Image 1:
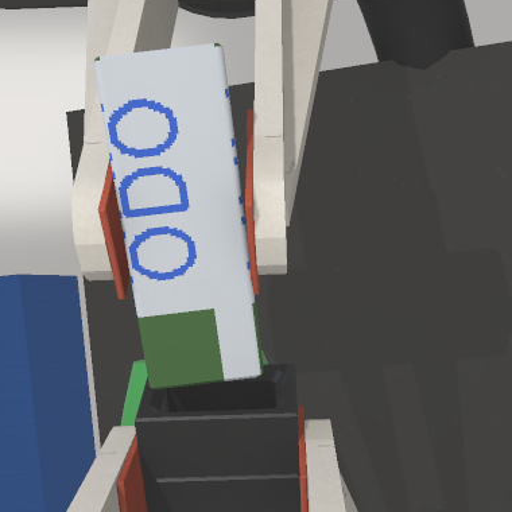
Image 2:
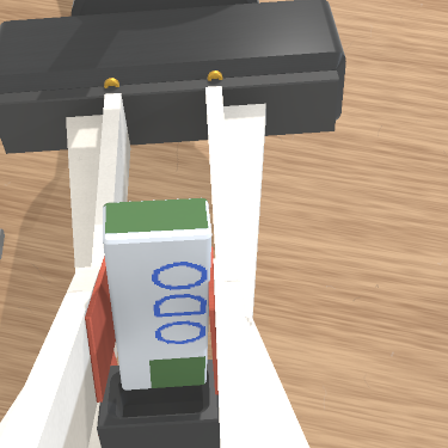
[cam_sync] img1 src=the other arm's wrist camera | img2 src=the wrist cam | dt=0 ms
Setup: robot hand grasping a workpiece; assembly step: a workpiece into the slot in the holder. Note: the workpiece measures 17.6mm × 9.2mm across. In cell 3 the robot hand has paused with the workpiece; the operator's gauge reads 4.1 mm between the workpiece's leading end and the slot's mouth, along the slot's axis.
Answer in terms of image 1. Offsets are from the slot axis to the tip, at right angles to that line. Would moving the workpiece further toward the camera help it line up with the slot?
No
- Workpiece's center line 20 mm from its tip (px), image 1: (189,249)
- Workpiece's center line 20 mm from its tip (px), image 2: (161,315)
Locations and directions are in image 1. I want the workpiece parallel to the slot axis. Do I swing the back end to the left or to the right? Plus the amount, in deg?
3° right
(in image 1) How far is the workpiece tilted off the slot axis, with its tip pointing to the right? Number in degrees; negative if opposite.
3
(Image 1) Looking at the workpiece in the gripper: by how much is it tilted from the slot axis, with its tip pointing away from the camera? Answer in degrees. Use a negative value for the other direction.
-11
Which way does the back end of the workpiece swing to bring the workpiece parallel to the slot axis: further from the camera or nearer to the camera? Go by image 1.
Nearer
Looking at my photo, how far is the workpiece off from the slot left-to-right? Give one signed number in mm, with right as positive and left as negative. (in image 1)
-1.6 mm
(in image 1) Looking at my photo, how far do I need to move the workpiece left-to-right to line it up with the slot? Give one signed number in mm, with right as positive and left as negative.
+1.6 mm
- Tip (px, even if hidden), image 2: (163,369)
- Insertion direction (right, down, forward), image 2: [0.06, 0.80, 0.59]
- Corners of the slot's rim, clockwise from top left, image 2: (117,375), (201,370), (202,407), (114,413)
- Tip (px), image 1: (208,375)
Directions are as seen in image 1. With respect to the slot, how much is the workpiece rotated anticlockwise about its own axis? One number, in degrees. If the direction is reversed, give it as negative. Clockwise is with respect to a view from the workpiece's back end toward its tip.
3
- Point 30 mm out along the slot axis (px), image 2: (142,287)
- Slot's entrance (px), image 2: (159,391)
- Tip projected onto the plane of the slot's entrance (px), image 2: (165,381)
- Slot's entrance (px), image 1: (219,389)
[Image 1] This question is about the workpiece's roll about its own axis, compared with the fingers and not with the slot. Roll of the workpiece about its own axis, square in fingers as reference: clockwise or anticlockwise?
Anticlockwise
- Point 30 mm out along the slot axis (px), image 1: (204,210)
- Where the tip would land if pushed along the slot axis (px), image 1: (210,397)
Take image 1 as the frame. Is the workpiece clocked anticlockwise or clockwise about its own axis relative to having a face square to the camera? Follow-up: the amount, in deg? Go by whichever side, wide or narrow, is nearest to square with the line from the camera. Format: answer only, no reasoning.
5° clockwise
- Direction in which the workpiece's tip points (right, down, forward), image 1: [0.11, 0.94, 0.31]
